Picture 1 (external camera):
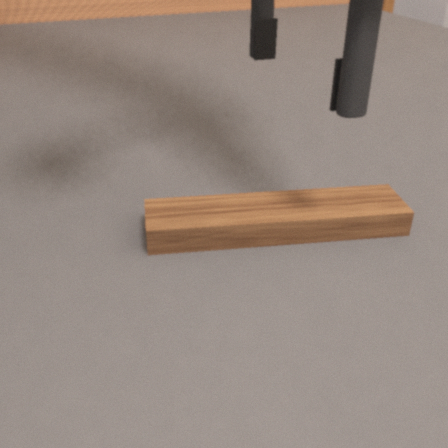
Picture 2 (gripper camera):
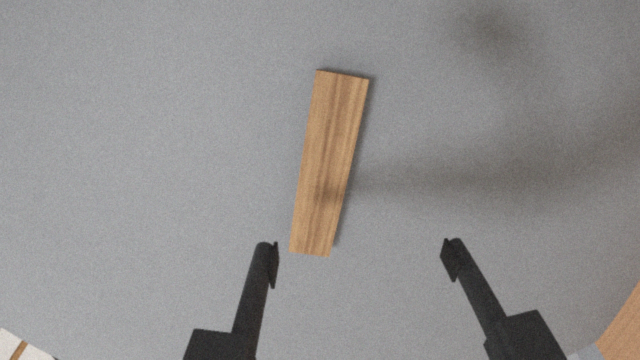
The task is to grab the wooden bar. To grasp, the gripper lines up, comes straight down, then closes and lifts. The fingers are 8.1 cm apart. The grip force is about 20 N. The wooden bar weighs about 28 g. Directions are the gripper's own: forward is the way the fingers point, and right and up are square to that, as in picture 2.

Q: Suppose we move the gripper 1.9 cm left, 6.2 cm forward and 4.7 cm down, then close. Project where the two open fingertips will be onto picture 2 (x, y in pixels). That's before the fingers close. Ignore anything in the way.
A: [268, 247] and [376, 247]

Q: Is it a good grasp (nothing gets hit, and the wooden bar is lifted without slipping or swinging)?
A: Yes.

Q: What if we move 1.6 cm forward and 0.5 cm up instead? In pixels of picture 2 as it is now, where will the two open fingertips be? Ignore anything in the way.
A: [282, 224] and [433, 222]

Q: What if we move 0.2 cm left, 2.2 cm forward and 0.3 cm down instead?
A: [281, 230] and [424, 228]

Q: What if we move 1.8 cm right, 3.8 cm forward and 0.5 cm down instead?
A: [318, 217] and [445, 215]

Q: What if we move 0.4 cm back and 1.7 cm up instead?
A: [274, 226] and [451, 223]
